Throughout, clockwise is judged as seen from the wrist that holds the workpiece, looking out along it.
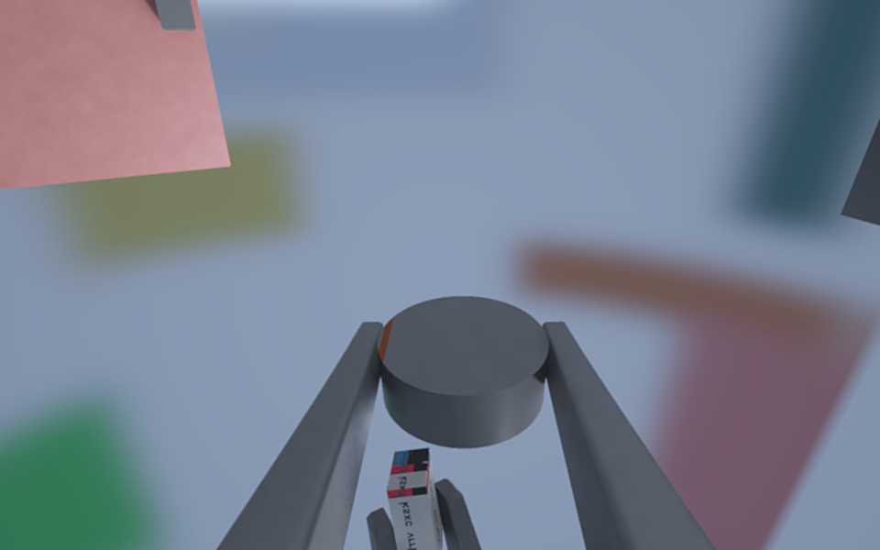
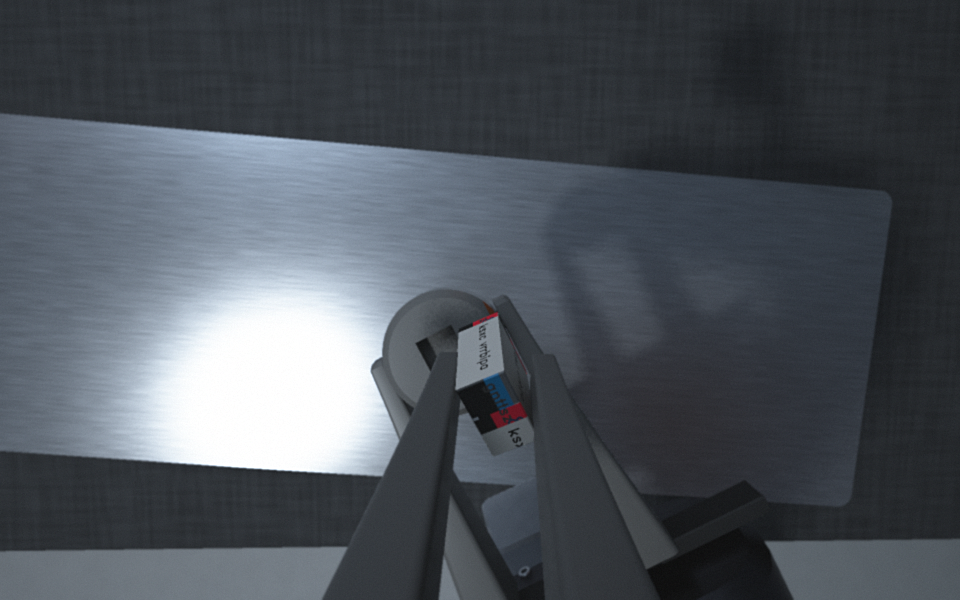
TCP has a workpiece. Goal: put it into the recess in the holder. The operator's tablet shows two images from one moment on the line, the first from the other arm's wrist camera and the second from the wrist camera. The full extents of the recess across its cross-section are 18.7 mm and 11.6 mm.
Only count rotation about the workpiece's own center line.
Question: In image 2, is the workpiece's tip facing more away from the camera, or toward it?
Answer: away
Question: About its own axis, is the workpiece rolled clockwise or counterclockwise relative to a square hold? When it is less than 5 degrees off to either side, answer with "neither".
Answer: counterclockwise
